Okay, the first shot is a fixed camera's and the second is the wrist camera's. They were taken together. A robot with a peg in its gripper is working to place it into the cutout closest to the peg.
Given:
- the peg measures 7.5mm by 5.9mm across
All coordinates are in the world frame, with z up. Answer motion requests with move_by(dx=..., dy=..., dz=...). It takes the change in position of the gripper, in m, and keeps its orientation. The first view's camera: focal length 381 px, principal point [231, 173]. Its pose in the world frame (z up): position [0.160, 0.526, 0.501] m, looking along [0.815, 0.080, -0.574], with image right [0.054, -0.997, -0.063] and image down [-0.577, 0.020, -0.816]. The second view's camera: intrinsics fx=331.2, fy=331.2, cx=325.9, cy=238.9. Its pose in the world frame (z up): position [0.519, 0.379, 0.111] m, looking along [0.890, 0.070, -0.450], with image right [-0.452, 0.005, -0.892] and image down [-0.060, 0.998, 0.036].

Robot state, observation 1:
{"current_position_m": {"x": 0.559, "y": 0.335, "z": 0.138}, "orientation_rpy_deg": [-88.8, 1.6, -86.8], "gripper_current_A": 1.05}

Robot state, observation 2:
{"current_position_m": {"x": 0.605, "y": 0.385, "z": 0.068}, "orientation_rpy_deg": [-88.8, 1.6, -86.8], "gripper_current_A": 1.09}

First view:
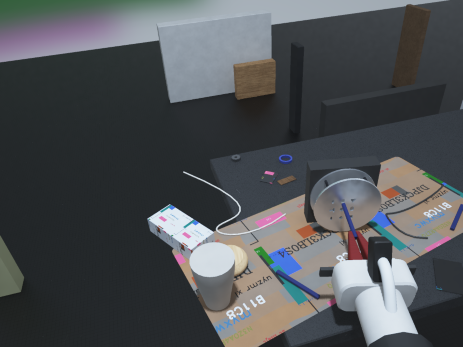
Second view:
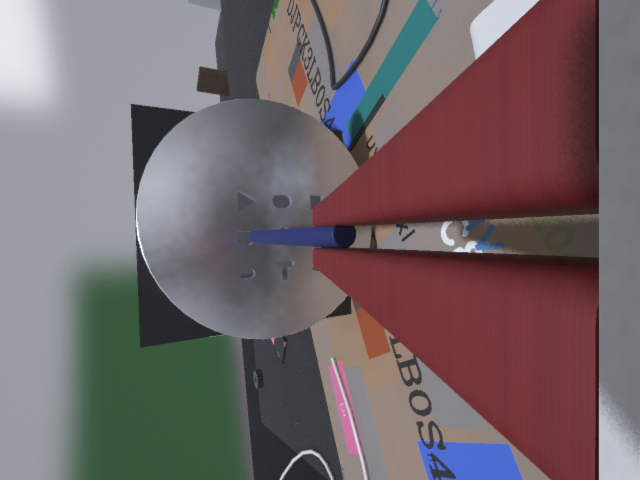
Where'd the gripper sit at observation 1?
{"x": 0.559, "y": 0.335, "z": 0.138}
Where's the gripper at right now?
{"x": 0.605, "y": 0.385, "z": 0.068}
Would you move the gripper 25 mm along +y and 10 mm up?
move_by(dx=0.000, dy=0.025, dz=0.010)
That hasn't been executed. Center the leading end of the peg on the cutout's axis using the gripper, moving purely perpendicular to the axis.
move_by(dx=0.000, dy=0.000, dz=0.005)
